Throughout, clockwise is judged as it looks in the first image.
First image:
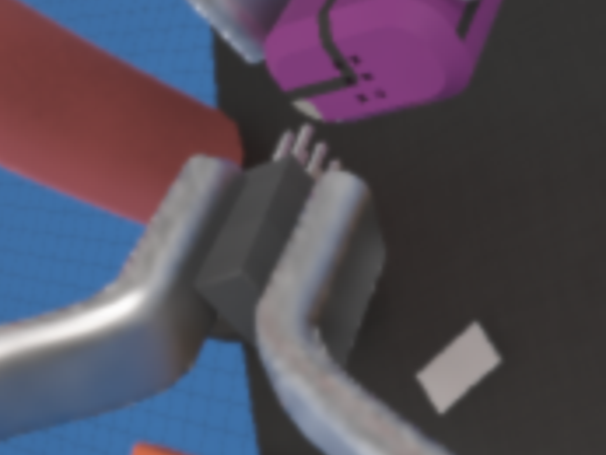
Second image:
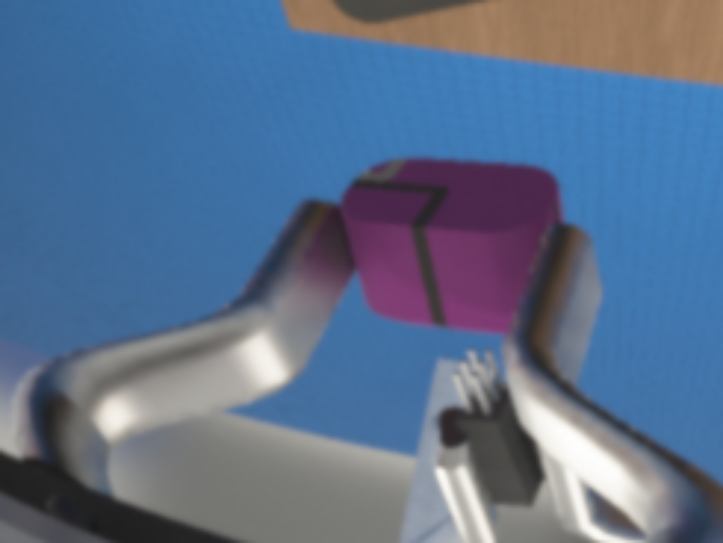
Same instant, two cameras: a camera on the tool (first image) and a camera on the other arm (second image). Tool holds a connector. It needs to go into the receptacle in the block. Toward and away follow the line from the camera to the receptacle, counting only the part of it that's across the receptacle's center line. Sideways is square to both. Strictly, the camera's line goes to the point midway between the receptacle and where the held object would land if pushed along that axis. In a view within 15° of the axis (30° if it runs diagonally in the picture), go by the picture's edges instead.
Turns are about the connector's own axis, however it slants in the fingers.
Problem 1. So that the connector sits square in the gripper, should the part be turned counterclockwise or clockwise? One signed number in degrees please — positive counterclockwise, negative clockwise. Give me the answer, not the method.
-26
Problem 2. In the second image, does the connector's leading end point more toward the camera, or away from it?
Toward
